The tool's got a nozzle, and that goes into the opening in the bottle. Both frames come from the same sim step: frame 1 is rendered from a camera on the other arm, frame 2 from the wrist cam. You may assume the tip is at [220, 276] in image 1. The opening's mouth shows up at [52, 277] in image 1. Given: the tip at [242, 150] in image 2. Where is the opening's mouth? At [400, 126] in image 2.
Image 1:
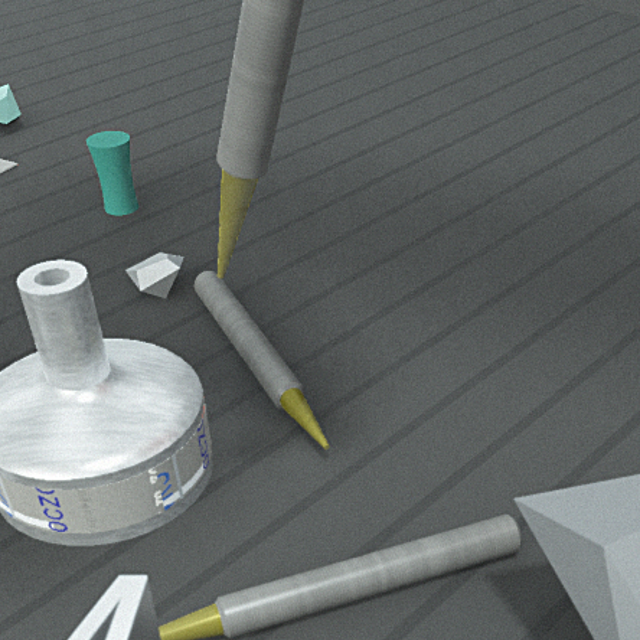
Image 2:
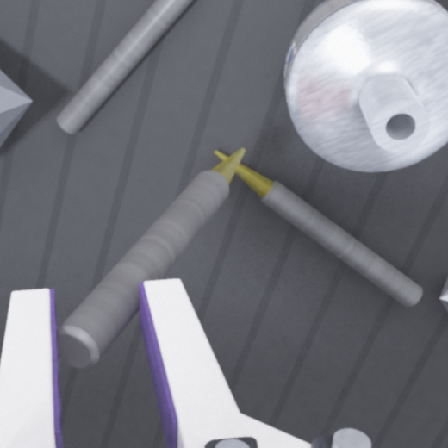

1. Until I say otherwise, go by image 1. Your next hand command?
Swing the nozzle's tail end 14 deg to the left and 11 deg away from the viewer, pivoting on its tip. Shift the nozzle 0.0324 m to the left and 0.0237 m away from the viewer. Then slide it straight in.
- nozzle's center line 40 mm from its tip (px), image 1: [260, 68]
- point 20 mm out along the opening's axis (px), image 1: [25, 181]
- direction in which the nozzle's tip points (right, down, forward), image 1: [-0.27, 0.58, 0.77]
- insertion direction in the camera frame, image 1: [0.02, 0.70, 0.71]
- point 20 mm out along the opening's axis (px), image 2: [416, 156]
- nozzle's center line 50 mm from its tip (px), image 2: [167, 239]
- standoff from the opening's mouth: 0.0074 m
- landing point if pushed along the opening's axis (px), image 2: [242, 140]
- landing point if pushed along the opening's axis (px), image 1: [225, 310]
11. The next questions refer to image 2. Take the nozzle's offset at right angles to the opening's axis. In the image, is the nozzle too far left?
Yes
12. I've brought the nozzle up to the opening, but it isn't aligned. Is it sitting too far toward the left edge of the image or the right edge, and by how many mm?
The left edge, 39.4 mm
